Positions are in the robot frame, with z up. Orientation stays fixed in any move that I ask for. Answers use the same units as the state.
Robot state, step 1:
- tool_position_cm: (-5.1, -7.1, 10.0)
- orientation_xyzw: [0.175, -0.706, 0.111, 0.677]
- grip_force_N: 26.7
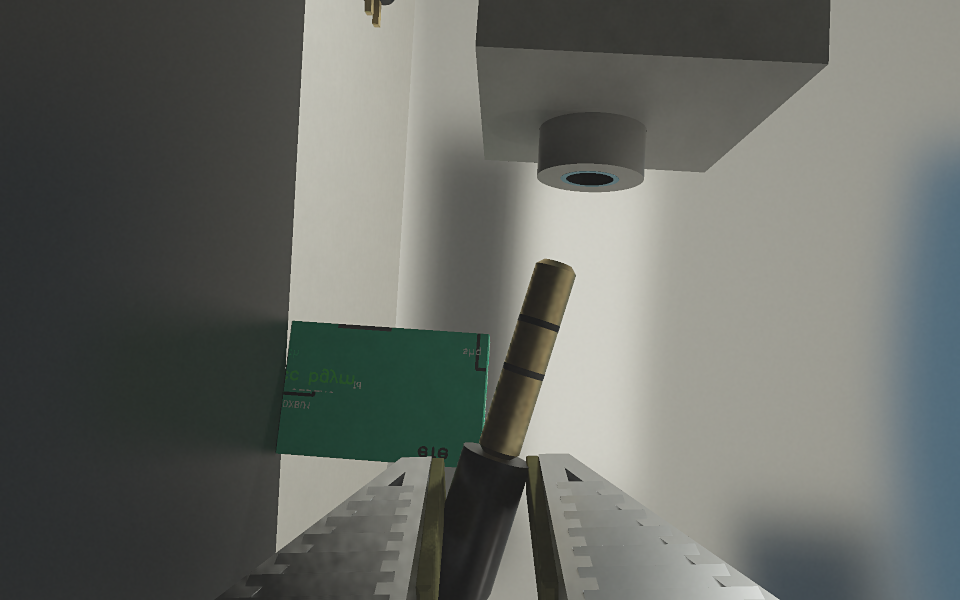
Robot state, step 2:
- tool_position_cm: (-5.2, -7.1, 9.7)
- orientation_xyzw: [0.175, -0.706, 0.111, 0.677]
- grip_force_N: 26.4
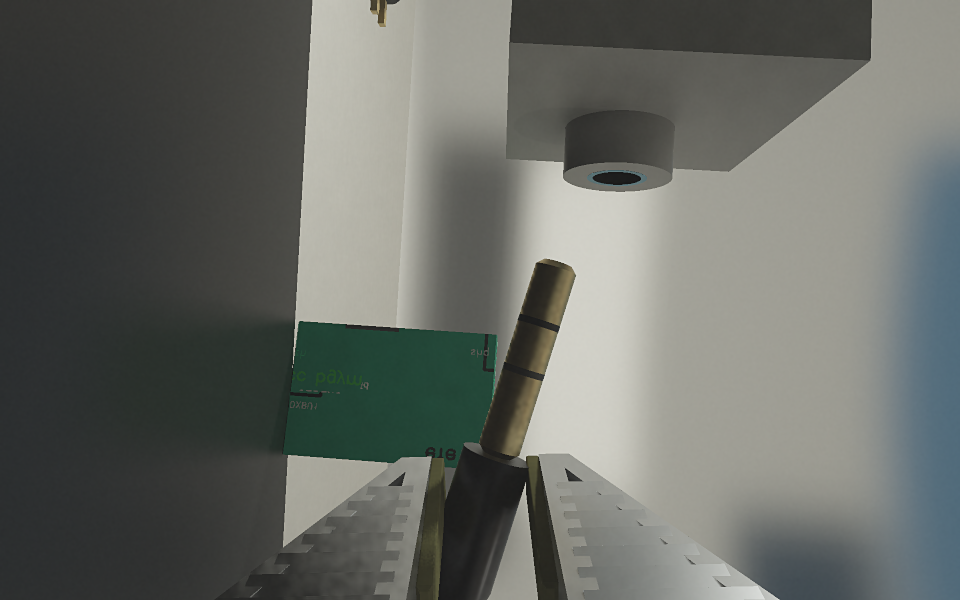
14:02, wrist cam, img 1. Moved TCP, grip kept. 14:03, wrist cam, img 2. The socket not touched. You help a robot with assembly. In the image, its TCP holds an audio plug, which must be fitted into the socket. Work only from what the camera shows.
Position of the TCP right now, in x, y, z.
(-5.2, -7.1, 9.7)
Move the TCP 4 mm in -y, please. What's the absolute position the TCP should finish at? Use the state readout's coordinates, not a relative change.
(-5.2, -7.5, 9.7)
